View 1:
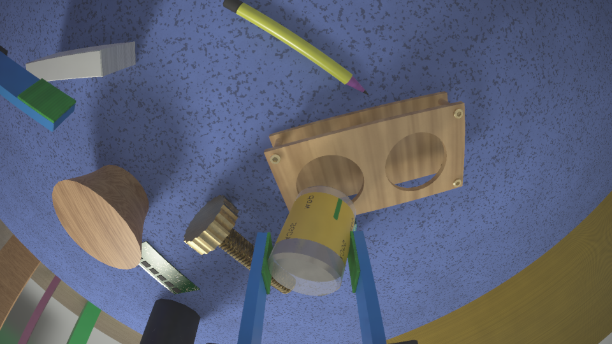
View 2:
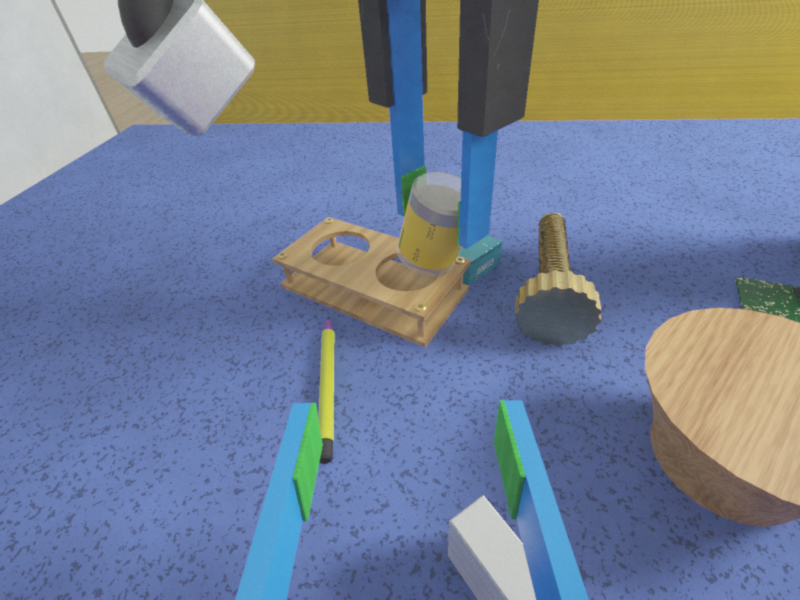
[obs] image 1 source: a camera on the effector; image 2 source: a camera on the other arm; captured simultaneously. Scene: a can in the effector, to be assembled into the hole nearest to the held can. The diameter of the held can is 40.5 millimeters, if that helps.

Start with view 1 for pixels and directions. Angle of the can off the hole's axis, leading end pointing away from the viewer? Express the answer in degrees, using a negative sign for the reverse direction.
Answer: -3
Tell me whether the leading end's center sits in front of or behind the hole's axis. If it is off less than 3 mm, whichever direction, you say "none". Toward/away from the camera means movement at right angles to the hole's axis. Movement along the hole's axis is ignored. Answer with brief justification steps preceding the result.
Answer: View 1: leading end at (325, 207), hole at (330, 185)
View 2: leading end at (425, 256), hole at (407, 270)
Let g be the gap along the axis, d the offset away from view 1's camera, and s the offset to the right in view 1
s ≈ -4.8 mm
In view 1 it looks 14.2 mm out along the axis: 0.57 g + 0.82 d + 0.02 s = 14.2
In view 2 it looks 12.6 mm across the axis (right is positive): 0.67 d - 0.74 s = 12.6
Solving: g = 5.7 mm, d = 13.5 mm
=> behind
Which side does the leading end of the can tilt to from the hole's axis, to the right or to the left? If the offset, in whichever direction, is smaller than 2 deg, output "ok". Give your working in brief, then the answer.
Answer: Leading end at (325, 207)
50 mm back along its center line: (304, 271)
If it were straight, that would be at (331, 269)
The difference has a component of 27.0 px to the left
At about 1.93 px/mm, that's 27.0 / 1.93 = 14.0 mm
Its back end leans asin(14.0 / 50) = 16° that way, so its leading end points to the right
=> right
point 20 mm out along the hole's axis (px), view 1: (333, 205)
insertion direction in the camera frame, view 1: [0.00, -0.53, 0.85]
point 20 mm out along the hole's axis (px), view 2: (406, 245)
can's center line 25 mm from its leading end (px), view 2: (434, 228)
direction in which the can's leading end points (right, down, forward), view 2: [-0.19, 0.63, 0.76]
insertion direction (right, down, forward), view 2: [0.06, 0.74, 0.67]
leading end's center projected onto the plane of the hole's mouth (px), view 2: (425, 262)
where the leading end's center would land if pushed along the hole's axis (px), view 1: (325, 202)
